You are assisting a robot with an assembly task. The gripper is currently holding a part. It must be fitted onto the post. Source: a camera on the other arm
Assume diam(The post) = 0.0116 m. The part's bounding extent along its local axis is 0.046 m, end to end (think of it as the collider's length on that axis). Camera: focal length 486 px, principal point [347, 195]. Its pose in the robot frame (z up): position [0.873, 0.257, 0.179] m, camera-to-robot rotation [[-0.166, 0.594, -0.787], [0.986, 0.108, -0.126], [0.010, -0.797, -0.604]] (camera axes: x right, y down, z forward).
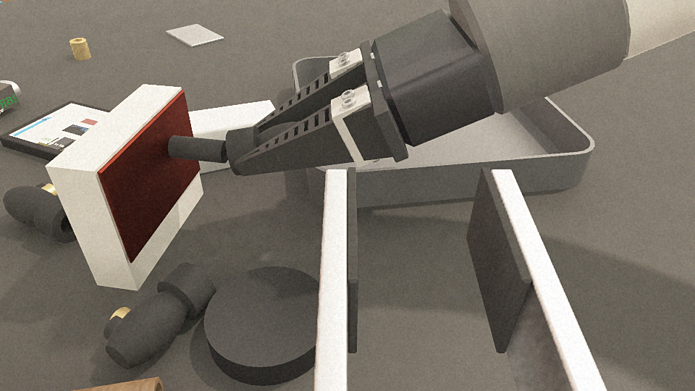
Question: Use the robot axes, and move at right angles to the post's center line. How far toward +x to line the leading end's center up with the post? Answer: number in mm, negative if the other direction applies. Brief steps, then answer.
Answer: Move toward the bottom of the picture ≈ -0.2 mm, along [0.56, 0.00, -0.83]
Move further from the camera ≈ 4.6 mm, along [-0.83, 0.00, -0.56]
x: -0.2 × 0.56 + 4.6 × -0.83 = -3.9 mm
Final answer: -3.9

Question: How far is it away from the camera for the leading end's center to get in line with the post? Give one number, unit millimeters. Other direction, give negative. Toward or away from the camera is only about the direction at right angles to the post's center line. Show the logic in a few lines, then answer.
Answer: Leading end at [232, 153], post at [225, 151]
Gap along the axis ≈ 5.7 mm
Pushed straight on, it lands at [221, 152]
Its miss has a component of 3.5 px nearer to the camera
Scale that way ≈ 0.77 px/mm
Offset = 3.5 / 0.77 = 4.5 mm
Final answer: 4.5

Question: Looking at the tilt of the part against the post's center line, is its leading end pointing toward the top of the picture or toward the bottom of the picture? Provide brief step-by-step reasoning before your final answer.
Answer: Leading end at [232, 153]
10 mm back along its center line: [252, 150]
If it were straight, that would be at [252, 155]
The difference has a component of 5.1 px toward the top of the picture
At about 2.04 px/mm, that's 5.1 / 2.04 = 2.5 mm
Its back end leans asin(2.5 / 10) = 14° that way, so its leading end points toward the bottom of the picture
Final answer: down

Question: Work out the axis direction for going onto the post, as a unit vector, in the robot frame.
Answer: [0.00, -1.00, 0.00]

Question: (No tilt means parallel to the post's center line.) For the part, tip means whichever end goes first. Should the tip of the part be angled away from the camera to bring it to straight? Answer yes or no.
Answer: yes

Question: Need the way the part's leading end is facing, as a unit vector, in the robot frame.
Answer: [0.21, -0.96, -0.16]
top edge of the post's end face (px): [226, 140]
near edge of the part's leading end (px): [226, 151]
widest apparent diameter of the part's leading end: 46 px
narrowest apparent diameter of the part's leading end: 12 px
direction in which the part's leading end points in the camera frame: [-0.99, 0.15, 0.05]
